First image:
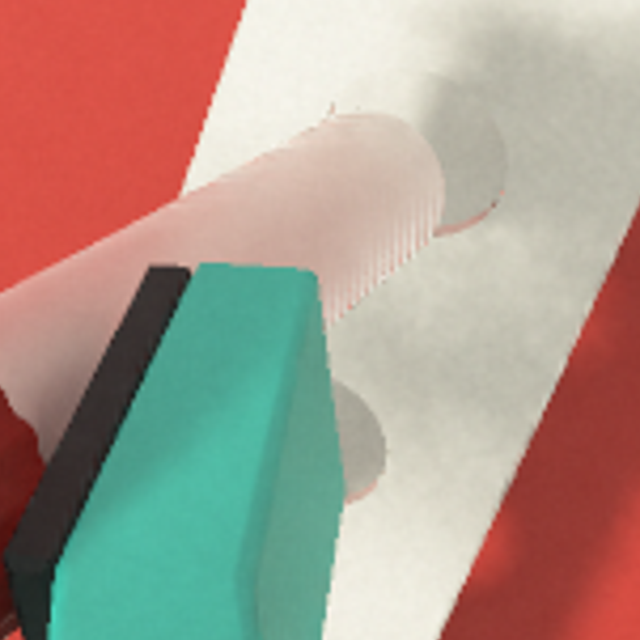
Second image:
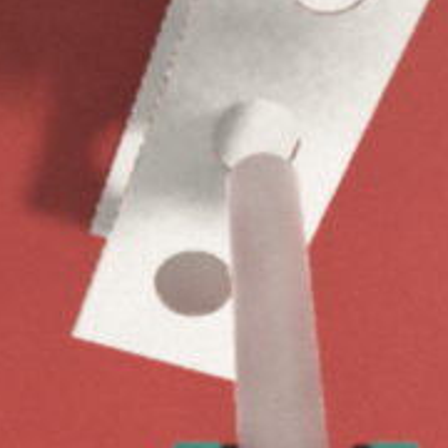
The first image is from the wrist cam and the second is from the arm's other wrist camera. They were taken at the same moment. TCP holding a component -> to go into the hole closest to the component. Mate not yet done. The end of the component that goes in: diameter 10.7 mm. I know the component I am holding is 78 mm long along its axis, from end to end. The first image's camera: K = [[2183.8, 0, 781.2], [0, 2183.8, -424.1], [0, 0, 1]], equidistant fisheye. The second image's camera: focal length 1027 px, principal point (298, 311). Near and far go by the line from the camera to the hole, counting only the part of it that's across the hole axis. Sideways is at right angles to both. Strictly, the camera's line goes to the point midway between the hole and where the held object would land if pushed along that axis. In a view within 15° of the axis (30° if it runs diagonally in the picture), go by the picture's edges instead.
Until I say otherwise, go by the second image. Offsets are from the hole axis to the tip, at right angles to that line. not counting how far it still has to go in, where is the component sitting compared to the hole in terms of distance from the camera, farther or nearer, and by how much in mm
farther, 2 mm
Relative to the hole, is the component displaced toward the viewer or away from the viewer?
Away from the viewer
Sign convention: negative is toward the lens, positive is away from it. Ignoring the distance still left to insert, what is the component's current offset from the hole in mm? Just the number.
2
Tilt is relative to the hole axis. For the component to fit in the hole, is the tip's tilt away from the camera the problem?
No
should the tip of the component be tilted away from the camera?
yes
